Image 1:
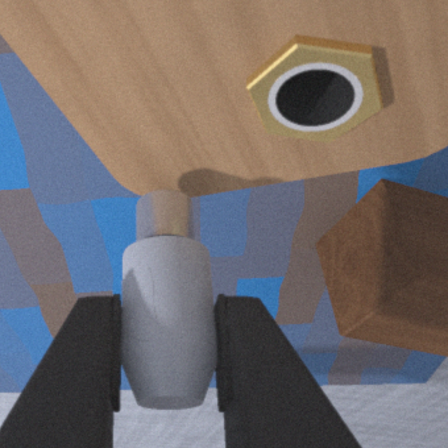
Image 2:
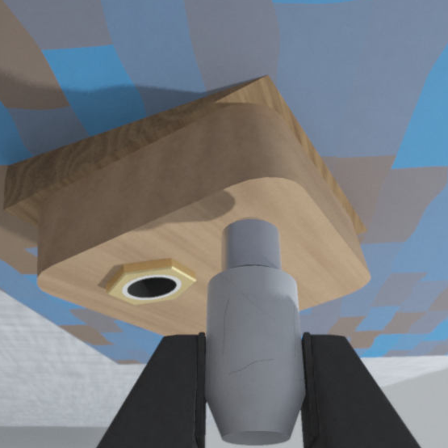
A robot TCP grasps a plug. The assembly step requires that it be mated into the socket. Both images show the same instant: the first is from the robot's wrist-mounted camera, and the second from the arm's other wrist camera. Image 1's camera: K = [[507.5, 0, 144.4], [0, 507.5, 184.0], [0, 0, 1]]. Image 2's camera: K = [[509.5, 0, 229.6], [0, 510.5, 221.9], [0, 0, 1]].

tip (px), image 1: (164, 198)
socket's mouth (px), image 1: (314, 99)
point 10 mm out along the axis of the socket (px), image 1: (316, 141)
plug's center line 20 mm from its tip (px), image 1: (166, 284)
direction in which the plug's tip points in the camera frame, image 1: [0.00, -0.83, 0.56]
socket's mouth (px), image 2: (152, 287)
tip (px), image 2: (250, 228)
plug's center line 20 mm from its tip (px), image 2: (252, 316)
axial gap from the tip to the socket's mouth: 3.4 mm
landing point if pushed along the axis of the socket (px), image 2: (247, 214)
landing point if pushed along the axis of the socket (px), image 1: (167, 186)

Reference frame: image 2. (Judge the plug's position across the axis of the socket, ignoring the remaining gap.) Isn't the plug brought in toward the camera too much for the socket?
Yes

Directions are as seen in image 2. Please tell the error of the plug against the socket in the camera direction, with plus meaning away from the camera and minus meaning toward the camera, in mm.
-29.2 mm

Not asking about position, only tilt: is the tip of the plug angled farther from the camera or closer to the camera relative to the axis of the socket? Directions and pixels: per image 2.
farther

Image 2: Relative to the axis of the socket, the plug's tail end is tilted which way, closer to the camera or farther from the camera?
closer

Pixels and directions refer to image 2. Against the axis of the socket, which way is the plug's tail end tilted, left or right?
left

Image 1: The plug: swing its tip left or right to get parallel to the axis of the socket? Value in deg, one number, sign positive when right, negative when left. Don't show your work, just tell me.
10

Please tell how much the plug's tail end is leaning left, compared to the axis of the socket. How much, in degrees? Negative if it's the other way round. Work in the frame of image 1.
-10
